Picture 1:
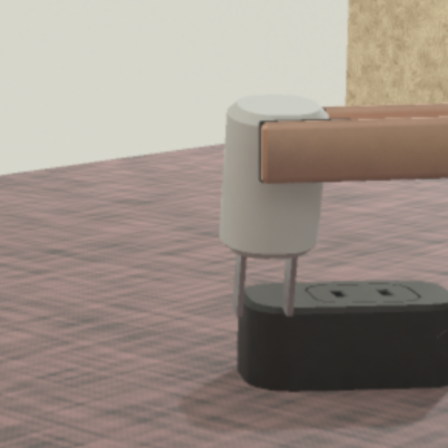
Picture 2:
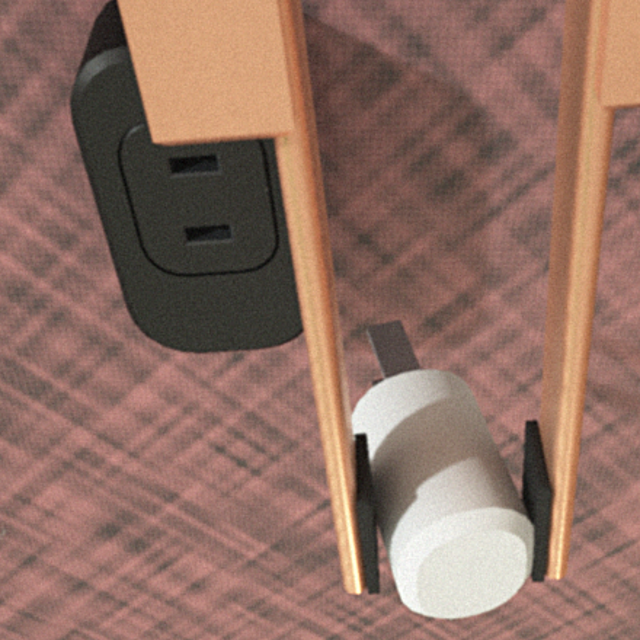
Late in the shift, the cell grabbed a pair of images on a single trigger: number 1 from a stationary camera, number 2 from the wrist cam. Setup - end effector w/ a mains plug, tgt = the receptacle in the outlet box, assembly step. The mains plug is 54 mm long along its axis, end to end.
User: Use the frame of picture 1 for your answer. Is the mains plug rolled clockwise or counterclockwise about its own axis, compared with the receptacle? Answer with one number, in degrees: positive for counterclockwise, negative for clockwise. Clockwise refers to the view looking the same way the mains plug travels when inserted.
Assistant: 0.5
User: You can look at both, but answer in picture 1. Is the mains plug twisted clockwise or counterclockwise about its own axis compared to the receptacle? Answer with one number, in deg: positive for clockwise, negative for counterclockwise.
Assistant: -0.5
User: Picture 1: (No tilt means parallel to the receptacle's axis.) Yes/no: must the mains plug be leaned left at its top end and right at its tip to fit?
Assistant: yes
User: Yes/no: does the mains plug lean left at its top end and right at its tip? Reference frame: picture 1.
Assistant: no
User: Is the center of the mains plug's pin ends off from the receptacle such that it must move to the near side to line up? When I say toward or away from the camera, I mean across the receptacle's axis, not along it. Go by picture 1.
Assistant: No
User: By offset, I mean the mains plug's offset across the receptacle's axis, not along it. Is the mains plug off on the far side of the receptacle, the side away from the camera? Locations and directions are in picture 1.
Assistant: No
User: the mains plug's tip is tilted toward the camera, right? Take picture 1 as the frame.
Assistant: no
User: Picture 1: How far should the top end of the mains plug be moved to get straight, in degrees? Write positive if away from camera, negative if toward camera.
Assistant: +10.8°
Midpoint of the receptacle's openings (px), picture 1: x=362, y=293
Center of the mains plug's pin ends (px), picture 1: x=262, y=312
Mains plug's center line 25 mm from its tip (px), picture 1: x=269, y=220
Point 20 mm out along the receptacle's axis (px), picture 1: x=364, y=220
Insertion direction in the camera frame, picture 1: [0.01, 0.98, 0.22]
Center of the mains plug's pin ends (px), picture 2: x=385, y=352
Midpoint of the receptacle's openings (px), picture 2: x=201, y=201
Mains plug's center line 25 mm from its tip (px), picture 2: x=420, y=443
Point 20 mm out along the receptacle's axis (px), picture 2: x=190, y=275
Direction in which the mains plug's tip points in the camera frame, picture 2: [-0.24, -0.70, 0.68]
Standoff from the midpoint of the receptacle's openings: 1.8 mm
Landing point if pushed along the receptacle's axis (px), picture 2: x=385, y=346
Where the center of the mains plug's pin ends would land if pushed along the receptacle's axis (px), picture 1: x=262, y=319
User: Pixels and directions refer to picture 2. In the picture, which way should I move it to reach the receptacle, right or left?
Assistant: left
